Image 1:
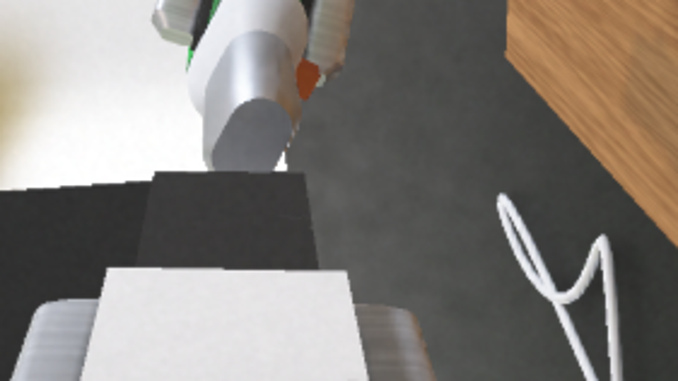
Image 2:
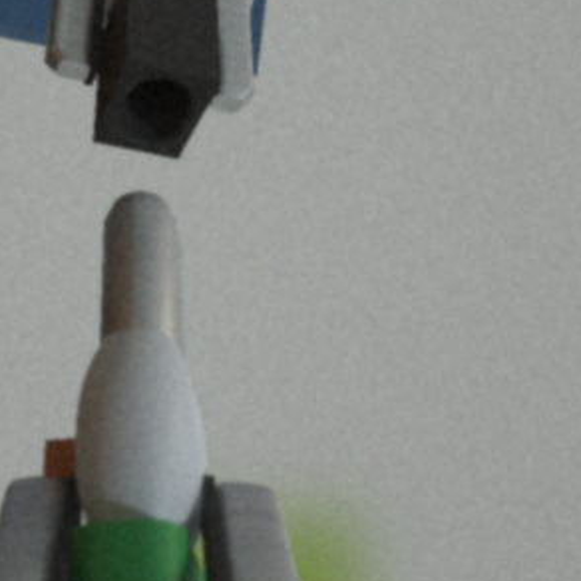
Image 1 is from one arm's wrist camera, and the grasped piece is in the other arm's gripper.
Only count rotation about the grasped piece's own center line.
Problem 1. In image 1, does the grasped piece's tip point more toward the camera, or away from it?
toward
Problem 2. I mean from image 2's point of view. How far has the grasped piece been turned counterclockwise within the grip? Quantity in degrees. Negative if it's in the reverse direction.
10
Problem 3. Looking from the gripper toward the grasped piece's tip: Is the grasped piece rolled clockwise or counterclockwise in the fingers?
counterclockwise
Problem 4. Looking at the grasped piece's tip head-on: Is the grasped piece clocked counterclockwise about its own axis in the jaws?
no
